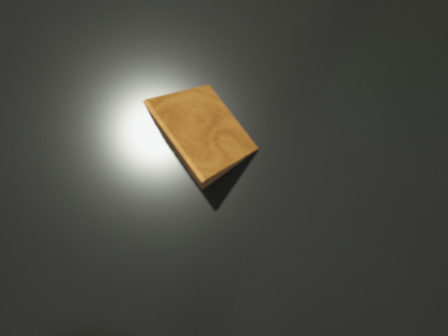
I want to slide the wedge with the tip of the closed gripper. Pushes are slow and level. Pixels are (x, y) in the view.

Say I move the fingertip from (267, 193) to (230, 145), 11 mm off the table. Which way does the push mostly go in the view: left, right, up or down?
up

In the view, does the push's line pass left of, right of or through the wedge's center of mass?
Right of it

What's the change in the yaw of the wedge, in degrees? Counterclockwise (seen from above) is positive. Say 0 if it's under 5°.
16
